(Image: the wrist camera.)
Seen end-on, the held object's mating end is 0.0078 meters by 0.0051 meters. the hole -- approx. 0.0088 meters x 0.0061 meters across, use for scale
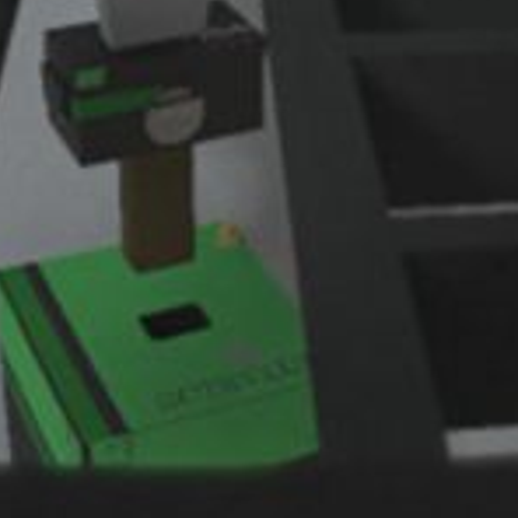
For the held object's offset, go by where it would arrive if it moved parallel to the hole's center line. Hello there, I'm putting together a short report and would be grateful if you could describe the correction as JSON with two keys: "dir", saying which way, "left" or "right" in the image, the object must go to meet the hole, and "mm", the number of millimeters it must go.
{"dir": "right", "mm": 2.0}

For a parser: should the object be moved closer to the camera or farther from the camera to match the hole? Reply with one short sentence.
It should be moved farther from the camera.

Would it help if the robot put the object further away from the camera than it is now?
Yes

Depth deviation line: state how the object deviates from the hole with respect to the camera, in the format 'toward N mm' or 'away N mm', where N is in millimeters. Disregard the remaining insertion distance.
toward 10.2 mm
